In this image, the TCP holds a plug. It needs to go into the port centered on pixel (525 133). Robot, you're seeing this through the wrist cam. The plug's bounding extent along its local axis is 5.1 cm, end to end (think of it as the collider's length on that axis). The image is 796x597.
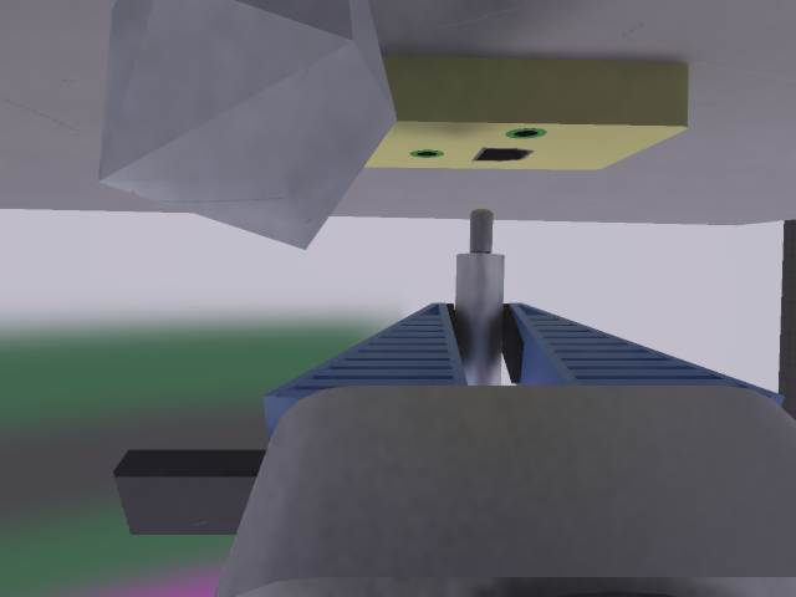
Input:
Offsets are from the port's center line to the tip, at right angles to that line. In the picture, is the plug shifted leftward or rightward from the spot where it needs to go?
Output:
It's shifted leftward.
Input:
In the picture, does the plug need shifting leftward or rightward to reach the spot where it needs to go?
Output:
It needs shifting rightward.
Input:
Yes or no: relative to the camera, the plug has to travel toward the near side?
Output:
Yes
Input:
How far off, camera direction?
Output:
2.0 mm too far from the camera.
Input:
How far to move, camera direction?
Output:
2.0 mm toward the camera.
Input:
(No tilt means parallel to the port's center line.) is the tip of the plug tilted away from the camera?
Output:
yes
